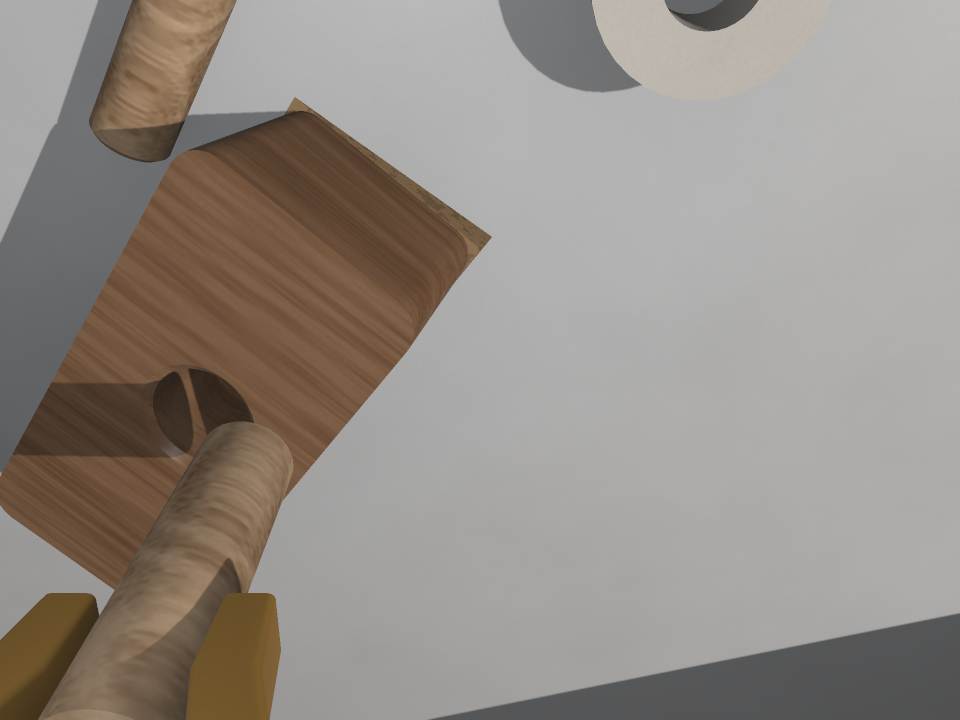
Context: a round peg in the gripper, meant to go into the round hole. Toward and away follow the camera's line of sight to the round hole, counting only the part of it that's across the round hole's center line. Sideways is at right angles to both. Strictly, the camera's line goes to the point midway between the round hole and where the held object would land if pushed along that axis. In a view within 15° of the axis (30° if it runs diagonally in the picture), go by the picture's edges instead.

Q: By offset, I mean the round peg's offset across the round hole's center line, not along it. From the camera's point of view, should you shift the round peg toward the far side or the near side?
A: The far side
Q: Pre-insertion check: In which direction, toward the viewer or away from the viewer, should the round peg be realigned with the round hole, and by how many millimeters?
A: Away from the viewer, 15.5 mm
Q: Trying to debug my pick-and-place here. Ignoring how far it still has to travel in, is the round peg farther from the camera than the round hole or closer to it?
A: Closer
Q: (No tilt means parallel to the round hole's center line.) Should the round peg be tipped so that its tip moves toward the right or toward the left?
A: Its tip should move toward the right.
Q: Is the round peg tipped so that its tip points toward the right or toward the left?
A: Its tip points toward the left.
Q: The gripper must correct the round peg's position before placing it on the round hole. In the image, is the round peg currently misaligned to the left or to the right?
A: To the right
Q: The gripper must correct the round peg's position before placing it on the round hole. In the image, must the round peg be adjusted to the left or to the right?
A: To the left
